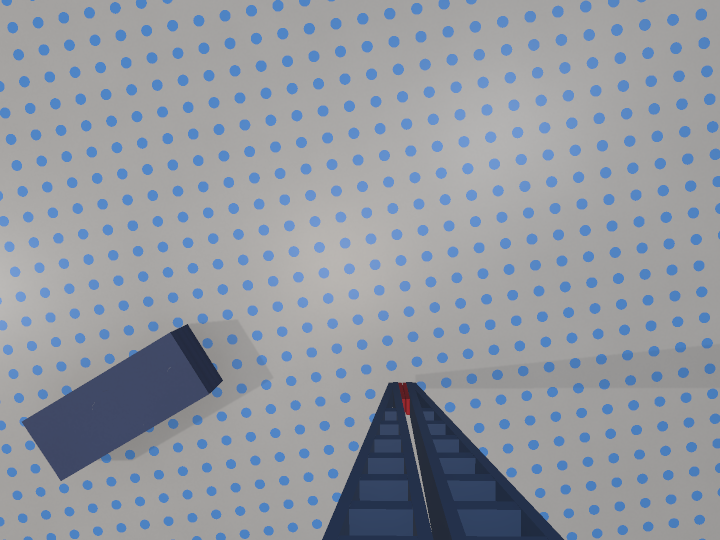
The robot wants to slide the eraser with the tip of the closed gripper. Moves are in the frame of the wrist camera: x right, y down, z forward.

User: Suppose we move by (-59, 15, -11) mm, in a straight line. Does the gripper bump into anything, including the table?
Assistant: No.
